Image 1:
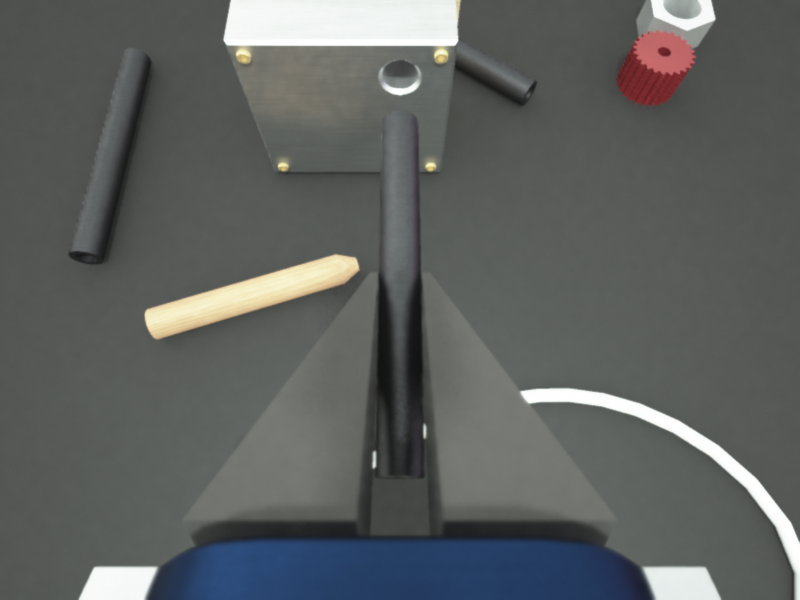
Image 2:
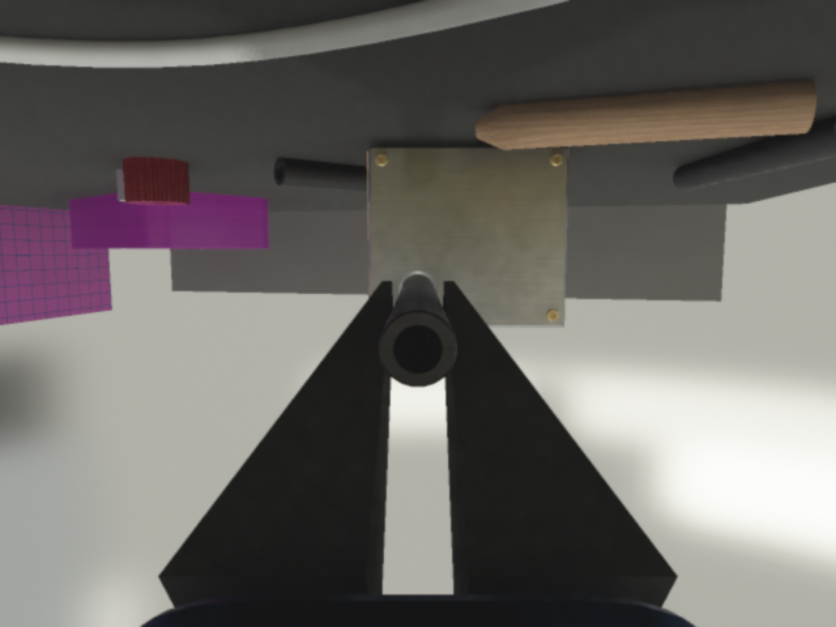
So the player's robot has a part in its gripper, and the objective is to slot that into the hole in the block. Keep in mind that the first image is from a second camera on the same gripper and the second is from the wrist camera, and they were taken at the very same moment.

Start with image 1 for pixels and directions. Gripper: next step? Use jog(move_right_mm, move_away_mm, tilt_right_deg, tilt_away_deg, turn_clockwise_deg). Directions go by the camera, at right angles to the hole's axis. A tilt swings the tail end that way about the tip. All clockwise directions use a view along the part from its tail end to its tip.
jog(0.1, 0.0, 0, 0, 0)
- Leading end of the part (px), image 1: (399, 123)
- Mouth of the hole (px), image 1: (400, 77)
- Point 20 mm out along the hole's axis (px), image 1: (400, 119)
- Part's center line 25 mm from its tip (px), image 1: (399, 181)
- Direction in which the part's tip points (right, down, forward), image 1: [0.00, -0.93, 0.37]
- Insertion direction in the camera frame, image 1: [0.00, -0.93, 0.37]
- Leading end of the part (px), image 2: (417, 294)
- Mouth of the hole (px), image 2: (417, 290)
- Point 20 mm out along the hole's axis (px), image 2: (417, 294)
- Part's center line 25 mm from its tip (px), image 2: (417, 300)
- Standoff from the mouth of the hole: 21.9 mm
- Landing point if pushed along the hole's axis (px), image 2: (417, 290)
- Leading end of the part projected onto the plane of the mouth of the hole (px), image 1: (399, 77)

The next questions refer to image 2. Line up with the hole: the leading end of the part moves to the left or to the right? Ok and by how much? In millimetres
0.1 mm left

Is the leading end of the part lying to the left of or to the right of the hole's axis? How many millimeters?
0.1 mm right
